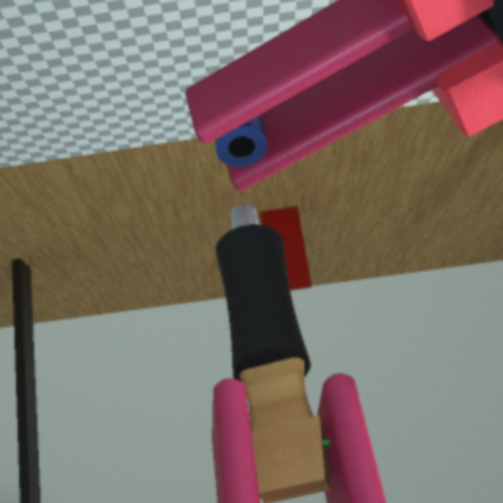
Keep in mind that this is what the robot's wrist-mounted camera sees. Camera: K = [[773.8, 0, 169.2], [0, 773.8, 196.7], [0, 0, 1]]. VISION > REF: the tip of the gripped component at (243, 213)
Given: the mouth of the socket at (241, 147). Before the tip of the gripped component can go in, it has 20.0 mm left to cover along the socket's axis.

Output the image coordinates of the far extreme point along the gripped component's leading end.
(244, 222)
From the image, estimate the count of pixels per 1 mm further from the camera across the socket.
3.4
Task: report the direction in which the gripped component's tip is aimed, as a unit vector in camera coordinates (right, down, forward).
[-0.06, -0.70, 0.71]
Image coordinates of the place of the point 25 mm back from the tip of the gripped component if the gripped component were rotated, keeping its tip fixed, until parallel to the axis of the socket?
(257, 302)
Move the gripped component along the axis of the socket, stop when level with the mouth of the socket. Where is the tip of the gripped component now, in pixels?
(233, 155)
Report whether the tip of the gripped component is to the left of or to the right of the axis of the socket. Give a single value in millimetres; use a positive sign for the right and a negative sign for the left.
-2.1
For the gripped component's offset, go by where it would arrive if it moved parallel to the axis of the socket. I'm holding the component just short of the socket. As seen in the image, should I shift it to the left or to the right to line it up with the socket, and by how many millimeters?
To the right, 2.1 mm
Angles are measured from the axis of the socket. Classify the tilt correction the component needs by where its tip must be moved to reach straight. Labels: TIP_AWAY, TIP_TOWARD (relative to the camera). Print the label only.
TIP_AWAY
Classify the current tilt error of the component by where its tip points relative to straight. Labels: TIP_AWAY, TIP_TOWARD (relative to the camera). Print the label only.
TIP_TOWARD
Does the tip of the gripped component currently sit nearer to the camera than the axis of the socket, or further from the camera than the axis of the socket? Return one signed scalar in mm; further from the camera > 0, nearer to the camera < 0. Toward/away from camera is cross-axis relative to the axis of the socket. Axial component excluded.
2.0
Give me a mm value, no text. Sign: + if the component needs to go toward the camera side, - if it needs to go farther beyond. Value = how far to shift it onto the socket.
2.0
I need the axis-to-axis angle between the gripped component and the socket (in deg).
3
